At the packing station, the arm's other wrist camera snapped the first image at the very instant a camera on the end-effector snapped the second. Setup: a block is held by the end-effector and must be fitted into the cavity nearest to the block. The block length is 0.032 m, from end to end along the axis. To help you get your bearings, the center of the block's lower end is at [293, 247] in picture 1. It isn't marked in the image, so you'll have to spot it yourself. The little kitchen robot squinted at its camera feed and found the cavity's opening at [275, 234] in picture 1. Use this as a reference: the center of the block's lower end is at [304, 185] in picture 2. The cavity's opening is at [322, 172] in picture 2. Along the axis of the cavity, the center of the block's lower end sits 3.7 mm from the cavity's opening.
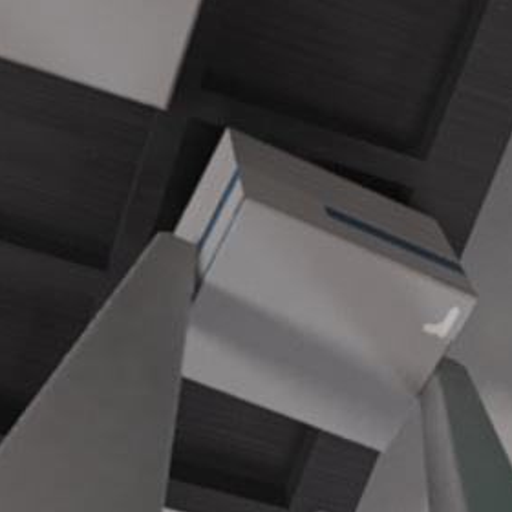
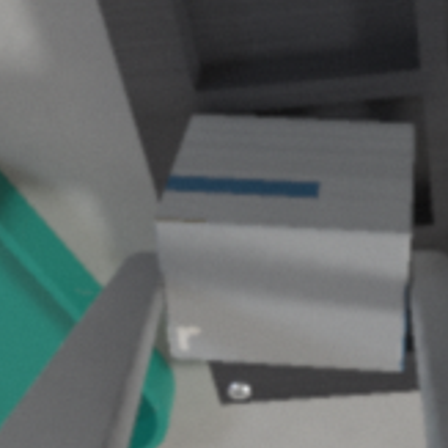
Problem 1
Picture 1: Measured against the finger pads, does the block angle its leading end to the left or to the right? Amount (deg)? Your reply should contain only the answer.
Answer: Left, 5°
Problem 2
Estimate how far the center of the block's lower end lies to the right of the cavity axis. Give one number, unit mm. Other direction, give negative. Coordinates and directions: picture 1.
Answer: 2.7
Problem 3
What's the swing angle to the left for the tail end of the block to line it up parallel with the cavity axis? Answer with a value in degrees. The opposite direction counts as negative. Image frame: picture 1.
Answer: 1
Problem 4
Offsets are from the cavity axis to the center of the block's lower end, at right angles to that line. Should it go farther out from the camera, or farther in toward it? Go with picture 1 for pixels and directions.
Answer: Farther in toward the camera, 1.7 mm.
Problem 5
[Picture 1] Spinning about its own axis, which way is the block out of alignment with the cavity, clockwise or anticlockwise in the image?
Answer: It's out clockwise.
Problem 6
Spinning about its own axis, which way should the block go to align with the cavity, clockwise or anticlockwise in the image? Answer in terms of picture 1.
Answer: It should go anticlockwise.
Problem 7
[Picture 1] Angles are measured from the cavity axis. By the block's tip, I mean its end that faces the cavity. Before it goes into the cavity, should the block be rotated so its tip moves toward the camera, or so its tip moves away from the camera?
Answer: It should be rotated so its tip moves away from the camera.
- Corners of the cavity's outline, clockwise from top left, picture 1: [189, 115], [415, 188], [353, 344], [135, 280]
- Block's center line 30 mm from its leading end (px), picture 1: [317, 327]
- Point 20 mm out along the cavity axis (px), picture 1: [283, 276]
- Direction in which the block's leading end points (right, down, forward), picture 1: [-0.14, -0.44, 0.89]
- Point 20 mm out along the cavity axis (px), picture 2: [318, 242]
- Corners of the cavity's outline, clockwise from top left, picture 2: [200, 115], [423, 94], [434, 225], [232, 242]
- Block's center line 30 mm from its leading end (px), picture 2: [284, 293]
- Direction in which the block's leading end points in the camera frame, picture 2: [0.08, -0.59, 0.80]
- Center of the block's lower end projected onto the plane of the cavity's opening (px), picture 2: [305, 173]
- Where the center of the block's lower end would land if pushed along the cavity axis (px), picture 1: [292, 240]
